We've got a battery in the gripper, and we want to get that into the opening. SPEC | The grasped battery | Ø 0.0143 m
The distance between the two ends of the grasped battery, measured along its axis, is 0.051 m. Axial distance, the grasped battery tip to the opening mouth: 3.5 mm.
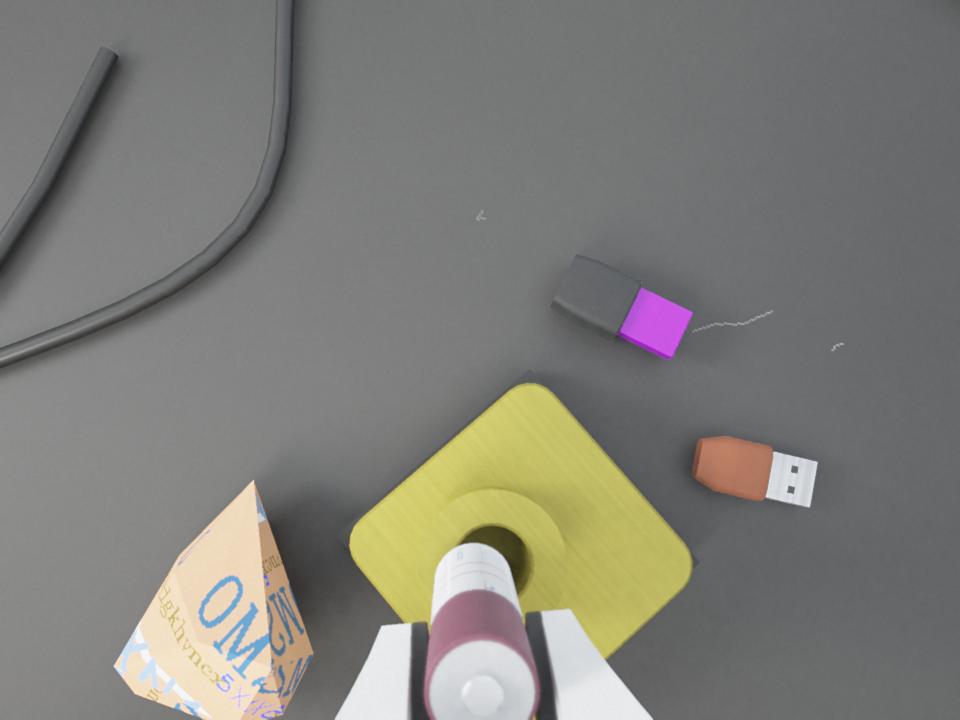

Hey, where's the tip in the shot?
[473, 581]
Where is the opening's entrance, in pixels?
[492, 565]
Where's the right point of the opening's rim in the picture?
[531, 565]
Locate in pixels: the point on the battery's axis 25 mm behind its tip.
[476, 625]
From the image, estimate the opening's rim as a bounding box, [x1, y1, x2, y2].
[453, 525, 531, 605]
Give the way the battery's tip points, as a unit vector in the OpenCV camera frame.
[-0.03, 0.01, 1.00]
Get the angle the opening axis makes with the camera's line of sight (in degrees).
7
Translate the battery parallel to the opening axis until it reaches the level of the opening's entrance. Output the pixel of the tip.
[473, 578]
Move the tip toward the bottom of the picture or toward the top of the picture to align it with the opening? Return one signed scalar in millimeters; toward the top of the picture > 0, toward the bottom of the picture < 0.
2
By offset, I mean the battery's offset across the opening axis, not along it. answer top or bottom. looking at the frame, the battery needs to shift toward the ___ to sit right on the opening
top
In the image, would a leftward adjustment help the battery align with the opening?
No
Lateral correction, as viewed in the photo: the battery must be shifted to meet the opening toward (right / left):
Right
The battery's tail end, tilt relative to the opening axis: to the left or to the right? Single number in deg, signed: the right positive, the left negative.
1
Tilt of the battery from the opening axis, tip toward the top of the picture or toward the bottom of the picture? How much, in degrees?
8 deg up
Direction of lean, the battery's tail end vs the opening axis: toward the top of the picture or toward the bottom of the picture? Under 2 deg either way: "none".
Down
